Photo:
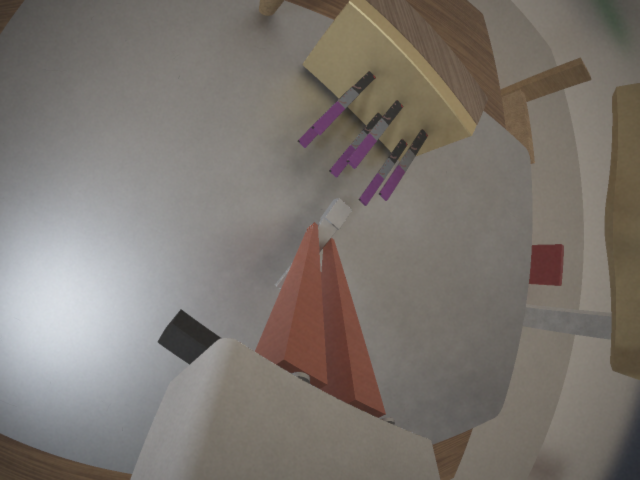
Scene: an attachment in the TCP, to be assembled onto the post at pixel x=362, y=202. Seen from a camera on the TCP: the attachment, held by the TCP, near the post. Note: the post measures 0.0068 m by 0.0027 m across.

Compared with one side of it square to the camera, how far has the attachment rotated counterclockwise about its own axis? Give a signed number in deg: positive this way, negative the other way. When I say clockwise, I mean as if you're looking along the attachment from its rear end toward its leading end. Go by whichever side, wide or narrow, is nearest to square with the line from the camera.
-18

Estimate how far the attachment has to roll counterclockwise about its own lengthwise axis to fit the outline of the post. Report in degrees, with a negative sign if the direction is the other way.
0

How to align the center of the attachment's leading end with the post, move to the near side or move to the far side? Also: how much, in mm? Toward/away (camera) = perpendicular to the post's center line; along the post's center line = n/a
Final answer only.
Far side, 1.7 mm

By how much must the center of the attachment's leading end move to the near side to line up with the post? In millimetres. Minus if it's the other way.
-1.7

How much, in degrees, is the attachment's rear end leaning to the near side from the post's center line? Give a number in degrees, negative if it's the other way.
0

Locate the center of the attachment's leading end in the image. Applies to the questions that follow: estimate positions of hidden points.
(343, 204)

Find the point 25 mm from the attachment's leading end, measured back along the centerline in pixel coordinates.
(322, 234)

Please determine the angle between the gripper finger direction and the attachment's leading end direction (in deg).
53°

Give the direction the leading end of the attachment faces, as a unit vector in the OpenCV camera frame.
[0.55, -0.79, 0.28]

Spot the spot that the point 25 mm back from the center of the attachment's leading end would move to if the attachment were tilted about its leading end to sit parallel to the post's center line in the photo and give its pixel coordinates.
(321, 234)

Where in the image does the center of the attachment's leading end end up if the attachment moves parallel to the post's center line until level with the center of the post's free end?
(351, 193)

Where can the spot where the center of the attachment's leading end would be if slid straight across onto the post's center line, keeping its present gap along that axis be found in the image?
(354, 214)
